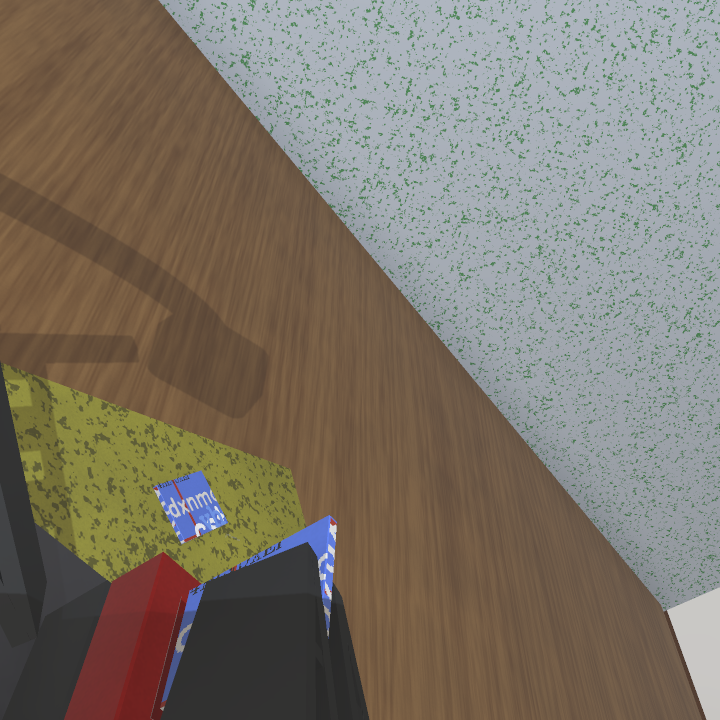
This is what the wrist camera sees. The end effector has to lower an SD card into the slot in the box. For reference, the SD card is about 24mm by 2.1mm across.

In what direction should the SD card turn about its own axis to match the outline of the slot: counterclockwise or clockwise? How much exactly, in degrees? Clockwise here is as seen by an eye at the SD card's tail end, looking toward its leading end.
0 degrees
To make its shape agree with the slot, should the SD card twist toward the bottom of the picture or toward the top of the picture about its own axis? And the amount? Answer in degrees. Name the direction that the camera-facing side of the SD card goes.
0 degrees
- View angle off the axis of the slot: 51 degrees
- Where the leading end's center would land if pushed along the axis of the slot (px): x=161, y=658
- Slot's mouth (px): x=174, y=657
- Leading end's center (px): x=179, y=649
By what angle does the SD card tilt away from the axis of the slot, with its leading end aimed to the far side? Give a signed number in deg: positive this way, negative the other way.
0
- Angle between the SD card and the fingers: 82 degrees
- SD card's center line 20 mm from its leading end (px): x=270, y=602
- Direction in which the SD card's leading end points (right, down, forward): [-0.80, 0.49, 0.34]
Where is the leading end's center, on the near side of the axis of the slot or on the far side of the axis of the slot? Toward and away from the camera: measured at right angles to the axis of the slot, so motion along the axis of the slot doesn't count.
Near side
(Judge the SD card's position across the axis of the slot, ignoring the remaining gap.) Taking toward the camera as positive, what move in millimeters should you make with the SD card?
-3.2 mm
